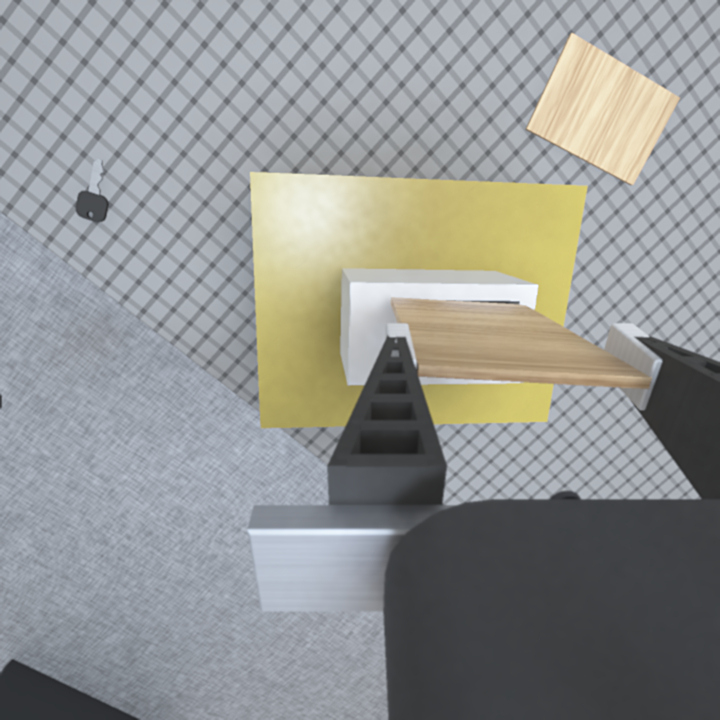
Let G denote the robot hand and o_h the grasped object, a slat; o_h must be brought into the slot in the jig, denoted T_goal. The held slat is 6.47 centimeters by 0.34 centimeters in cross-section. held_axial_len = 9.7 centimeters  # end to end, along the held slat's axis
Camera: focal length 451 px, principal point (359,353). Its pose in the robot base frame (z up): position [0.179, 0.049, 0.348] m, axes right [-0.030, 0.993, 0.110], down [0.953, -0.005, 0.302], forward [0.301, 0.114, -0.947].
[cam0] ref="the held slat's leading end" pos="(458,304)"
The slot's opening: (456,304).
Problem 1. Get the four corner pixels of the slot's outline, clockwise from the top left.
(392,299), (520,300), (519,308), (391,307)

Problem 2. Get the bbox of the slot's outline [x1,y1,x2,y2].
[391, 299, 520, 308]

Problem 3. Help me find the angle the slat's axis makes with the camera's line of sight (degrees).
17

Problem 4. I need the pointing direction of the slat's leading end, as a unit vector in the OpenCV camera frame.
[-0.01, -0.31, 0.95]

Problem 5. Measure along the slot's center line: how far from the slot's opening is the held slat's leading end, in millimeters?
7 mm

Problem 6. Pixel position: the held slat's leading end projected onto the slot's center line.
(461,306)

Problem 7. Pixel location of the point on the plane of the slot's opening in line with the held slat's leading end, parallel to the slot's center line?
(453,301)

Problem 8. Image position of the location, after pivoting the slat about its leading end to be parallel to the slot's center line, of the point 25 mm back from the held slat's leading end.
(476,316)

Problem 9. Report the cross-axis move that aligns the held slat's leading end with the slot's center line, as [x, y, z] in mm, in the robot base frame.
[1.2, 1.7, 0.0]

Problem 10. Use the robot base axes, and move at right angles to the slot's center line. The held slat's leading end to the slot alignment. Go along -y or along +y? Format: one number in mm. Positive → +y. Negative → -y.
2

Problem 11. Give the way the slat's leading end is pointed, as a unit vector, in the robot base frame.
[-0.01, 0.10, -1.00]

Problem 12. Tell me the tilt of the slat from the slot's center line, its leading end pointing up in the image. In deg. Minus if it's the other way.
0

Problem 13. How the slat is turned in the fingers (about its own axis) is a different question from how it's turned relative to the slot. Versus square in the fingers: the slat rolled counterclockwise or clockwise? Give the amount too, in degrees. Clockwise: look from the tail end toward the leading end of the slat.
4 degrees clockwise

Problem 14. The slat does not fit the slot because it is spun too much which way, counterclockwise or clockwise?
clockwise

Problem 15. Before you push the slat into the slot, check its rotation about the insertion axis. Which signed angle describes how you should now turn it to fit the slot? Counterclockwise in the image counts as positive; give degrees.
+2°

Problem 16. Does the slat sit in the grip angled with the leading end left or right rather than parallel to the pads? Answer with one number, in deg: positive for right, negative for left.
-1

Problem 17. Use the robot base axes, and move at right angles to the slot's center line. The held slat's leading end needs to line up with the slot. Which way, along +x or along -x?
+x

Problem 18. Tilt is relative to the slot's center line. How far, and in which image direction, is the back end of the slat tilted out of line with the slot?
6° to the left

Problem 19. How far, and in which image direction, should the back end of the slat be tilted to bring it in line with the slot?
6° to the right
